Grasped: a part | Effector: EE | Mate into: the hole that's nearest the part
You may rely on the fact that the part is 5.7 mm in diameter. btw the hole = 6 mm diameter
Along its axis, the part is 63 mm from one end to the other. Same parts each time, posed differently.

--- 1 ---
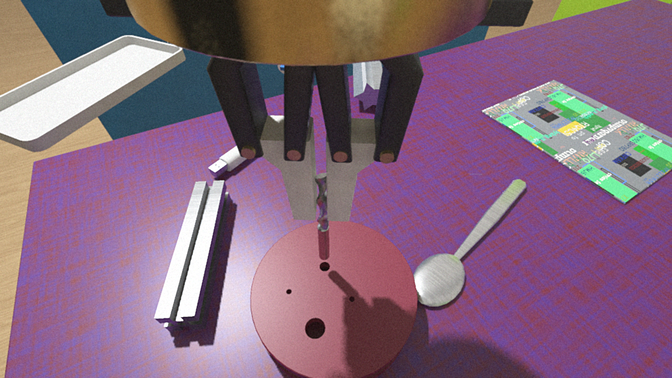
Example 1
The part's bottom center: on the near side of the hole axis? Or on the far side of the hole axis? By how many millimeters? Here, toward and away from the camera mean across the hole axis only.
0 mm

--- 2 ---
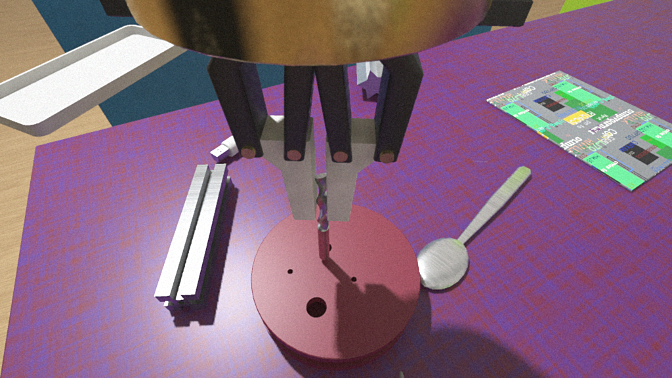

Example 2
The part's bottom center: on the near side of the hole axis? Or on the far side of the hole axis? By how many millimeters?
7 mm to the near side

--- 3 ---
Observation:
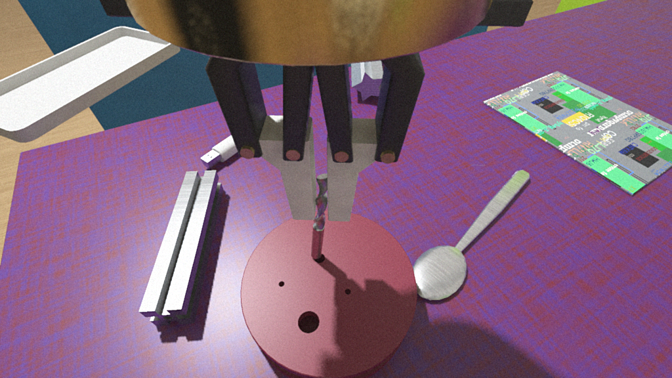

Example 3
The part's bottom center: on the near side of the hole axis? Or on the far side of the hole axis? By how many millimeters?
2 mm to the far side

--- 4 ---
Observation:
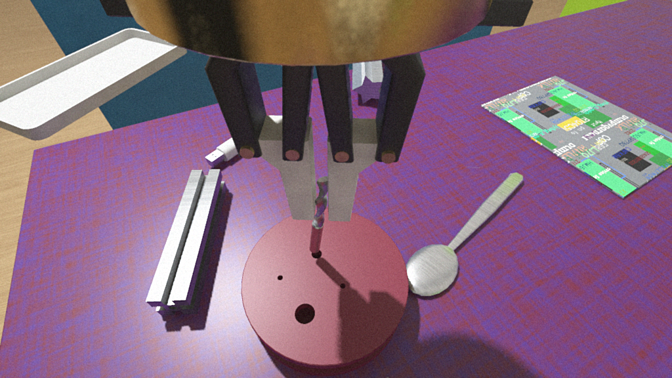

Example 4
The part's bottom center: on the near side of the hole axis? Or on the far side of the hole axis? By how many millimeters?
1 mm to the near side

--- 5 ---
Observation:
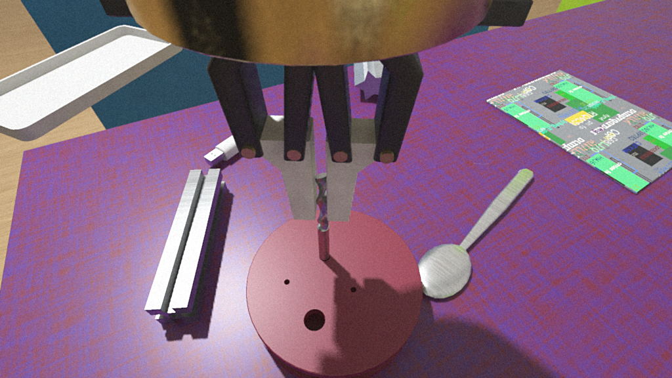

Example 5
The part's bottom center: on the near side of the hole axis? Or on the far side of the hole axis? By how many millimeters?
0 mm

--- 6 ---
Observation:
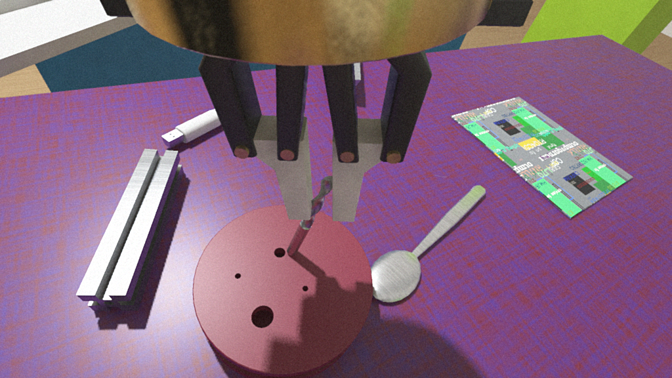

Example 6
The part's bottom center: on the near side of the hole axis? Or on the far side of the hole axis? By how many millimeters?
1 mm to the far side
